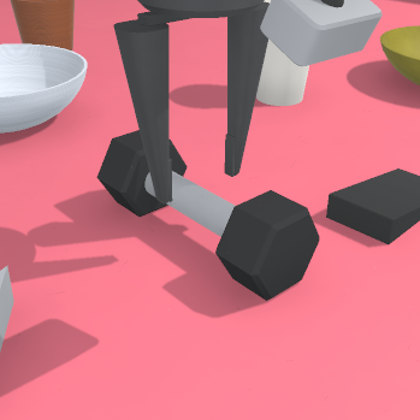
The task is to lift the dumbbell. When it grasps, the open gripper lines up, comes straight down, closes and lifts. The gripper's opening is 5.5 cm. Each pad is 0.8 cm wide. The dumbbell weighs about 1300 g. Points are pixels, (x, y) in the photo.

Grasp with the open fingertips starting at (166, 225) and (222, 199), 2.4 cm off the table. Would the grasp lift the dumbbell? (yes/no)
yes
